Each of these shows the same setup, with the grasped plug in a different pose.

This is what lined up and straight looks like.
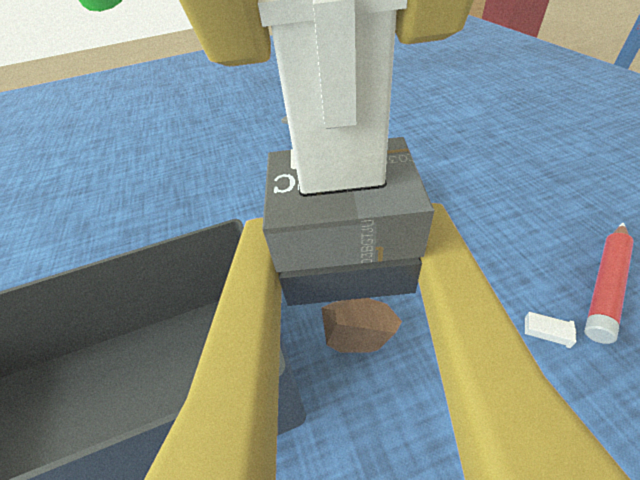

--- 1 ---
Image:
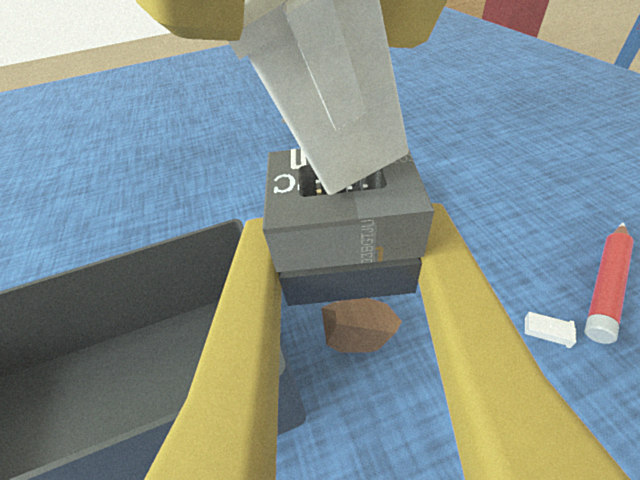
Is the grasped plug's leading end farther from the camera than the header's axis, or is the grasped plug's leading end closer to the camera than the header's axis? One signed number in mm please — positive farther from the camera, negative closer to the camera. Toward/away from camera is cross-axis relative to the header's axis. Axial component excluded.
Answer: -0.8
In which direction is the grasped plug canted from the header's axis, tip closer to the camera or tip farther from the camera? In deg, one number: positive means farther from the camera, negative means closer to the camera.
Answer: 12.3
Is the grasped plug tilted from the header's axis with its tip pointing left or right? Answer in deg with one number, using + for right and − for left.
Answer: 14.8
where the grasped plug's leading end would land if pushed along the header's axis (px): (359, 178)
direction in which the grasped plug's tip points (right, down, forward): [0.35, 0.46, 0.82]
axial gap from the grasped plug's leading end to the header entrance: 3.5 mm

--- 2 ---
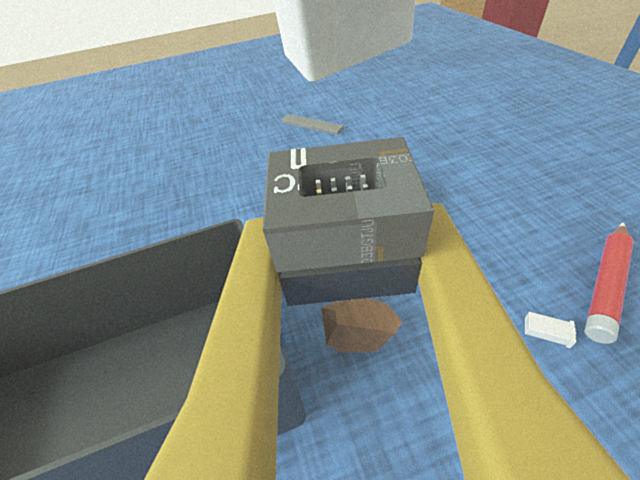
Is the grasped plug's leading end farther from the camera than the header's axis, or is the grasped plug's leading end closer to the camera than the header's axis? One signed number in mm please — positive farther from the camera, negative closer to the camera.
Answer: -0.9
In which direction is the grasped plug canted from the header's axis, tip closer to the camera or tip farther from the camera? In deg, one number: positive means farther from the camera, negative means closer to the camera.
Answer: 9.3
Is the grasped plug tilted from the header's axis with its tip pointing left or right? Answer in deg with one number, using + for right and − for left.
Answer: 1.9
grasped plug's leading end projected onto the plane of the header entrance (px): (351, 179)
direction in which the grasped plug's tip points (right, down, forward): [0.13, 0.52, 0.84]
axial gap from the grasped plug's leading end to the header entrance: 19.0 mm

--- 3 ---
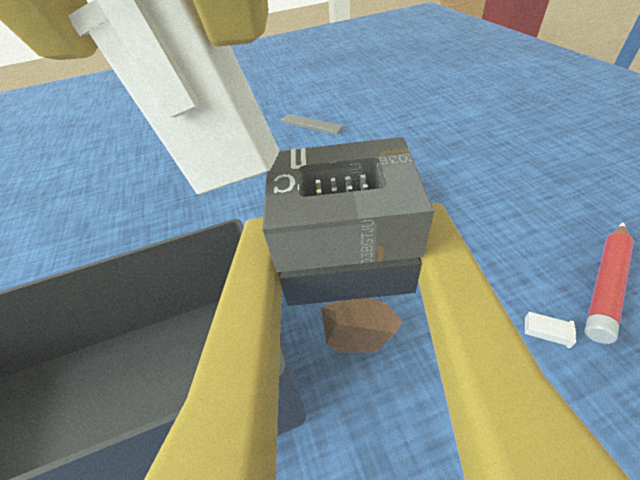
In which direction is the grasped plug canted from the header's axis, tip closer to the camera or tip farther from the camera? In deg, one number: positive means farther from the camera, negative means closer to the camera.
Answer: -15.6
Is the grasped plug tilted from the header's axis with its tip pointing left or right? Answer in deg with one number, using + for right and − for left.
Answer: 13.3
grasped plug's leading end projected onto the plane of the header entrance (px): (243, 185)
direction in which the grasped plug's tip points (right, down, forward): [0.36, 0.76, 0.54]
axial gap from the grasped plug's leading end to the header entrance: 2.5 mm

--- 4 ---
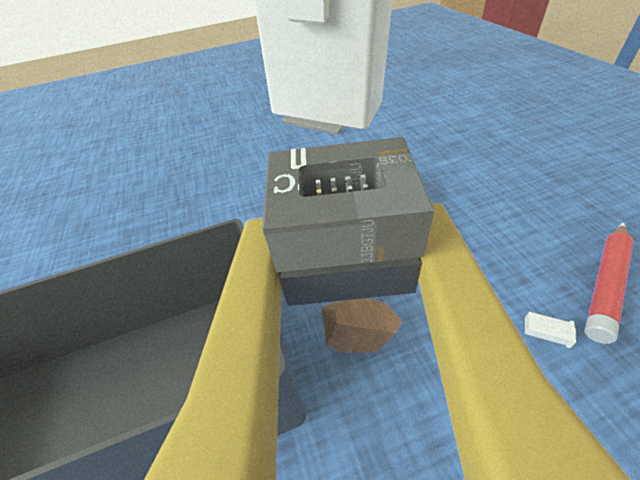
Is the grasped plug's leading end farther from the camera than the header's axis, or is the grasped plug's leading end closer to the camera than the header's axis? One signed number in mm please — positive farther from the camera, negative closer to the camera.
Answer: -0.9
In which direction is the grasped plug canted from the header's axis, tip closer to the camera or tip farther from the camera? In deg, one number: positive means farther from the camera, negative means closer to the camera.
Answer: 1.0
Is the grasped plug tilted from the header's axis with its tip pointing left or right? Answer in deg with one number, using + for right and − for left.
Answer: -3.1
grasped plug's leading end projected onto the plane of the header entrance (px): (333, 180)
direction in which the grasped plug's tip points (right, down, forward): [0.04, 0.64, 0.76]
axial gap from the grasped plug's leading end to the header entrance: 12.0 mm

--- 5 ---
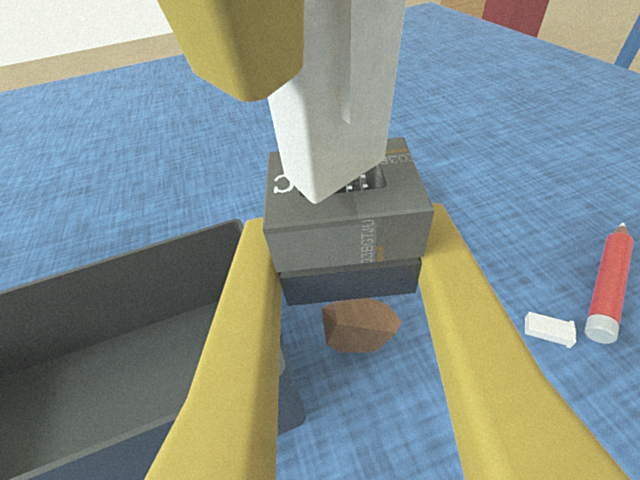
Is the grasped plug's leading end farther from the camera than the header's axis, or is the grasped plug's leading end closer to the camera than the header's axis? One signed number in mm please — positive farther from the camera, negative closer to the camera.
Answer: -3.7
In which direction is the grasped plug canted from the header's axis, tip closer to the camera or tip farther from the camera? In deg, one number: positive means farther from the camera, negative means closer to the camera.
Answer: 8.8
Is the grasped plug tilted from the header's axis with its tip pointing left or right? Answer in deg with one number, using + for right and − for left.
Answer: -1.7
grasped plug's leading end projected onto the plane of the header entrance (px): (336, 191)
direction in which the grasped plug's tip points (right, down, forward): [0.06, 0.53, 0.84]
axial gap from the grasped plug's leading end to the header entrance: 4.6 mm

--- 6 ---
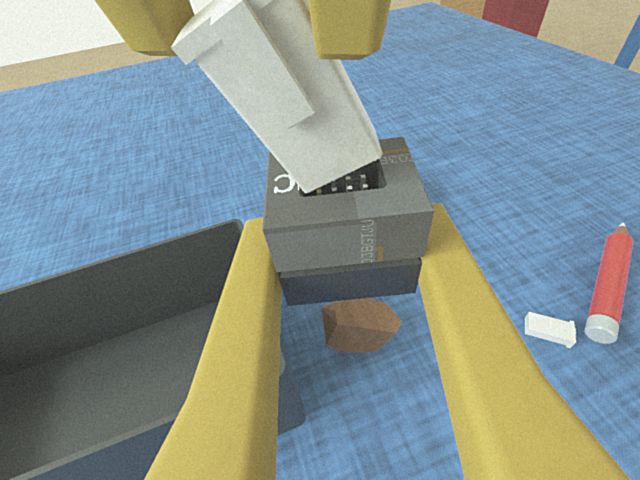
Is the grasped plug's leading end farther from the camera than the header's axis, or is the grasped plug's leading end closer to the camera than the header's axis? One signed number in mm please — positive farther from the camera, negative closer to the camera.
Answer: 0.0
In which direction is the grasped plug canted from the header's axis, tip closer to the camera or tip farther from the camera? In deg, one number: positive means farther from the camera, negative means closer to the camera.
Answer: 2.7
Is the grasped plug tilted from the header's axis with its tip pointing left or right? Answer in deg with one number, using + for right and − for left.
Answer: 24.4
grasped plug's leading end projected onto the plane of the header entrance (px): (341, 176)
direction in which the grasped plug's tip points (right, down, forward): [0.50, 0.54, 0.68]
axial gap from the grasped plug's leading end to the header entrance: 2.8 mm

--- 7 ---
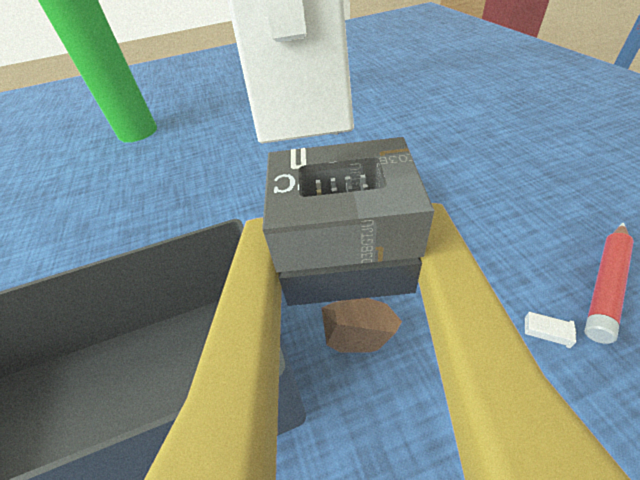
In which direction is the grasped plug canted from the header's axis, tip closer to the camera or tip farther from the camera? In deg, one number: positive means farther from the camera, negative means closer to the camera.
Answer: -20.6
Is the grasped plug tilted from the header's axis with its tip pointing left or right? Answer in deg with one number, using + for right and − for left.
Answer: 1.7
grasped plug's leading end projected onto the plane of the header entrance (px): (313, 178)
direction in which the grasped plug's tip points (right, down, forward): [0.13, 0.87, 0.47]
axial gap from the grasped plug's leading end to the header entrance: 8.2 mm
